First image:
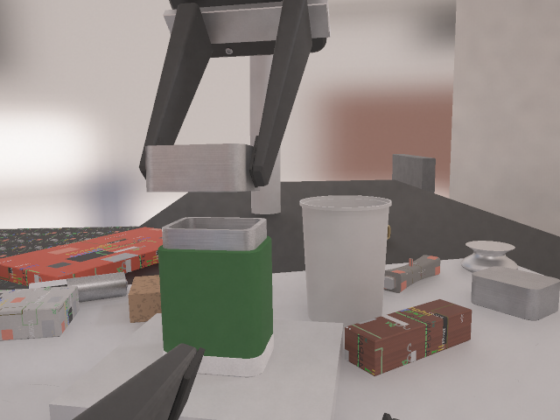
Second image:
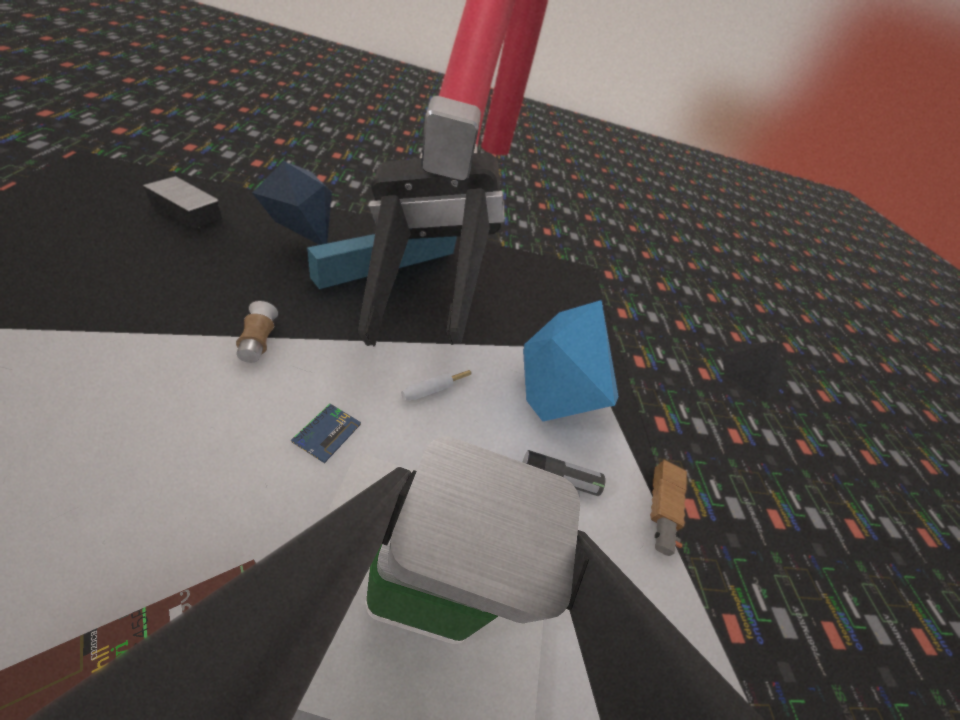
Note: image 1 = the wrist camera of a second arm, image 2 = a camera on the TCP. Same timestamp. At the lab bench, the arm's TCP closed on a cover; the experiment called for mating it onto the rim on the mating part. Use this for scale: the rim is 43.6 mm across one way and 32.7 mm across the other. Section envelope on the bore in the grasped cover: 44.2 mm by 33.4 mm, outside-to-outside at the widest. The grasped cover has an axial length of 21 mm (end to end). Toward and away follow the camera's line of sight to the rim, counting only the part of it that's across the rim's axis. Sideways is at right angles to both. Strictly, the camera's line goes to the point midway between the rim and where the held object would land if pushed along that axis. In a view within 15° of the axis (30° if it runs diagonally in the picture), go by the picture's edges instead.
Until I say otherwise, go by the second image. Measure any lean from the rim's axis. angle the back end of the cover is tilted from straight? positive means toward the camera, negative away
+5°
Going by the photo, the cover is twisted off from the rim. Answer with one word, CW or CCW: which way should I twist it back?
CCW
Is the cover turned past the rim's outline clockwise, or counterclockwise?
clockwise
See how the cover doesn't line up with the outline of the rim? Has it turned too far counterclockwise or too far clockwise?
clockwise
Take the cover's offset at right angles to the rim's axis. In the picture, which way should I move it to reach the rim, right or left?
left
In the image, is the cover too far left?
No
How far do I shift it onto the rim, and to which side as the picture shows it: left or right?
6 mm to the left
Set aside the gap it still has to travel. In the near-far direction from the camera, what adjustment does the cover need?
Move it farther from the camera.
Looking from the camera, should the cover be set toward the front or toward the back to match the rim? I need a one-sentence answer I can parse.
It should be set toward the back.
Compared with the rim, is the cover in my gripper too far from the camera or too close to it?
It's too close to the camera.
